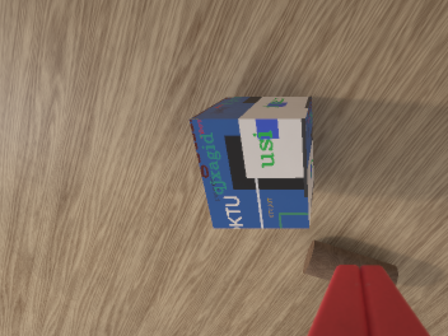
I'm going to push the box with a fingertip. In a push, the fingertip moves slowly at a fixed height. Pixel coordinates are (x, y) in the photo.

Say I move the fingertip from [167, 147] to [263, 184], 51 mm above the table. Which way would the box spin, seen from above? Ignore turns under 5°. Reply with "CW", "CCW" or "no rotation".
CCW
